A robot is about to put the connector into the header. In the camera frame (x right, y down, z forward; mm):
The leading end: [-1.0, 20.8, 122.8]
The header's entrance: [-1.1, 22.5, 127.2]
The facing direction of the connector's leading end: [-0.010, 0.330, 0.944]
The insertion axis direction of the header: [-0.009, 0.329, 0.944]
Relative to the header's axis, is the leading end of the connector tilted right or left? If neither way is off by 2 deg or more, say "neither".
neither
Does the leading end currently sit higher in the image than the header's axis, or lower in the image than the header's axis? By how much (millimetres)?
higher, 0.1 mm
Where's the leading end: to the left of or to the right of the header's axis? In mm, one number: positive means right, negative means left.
0.1
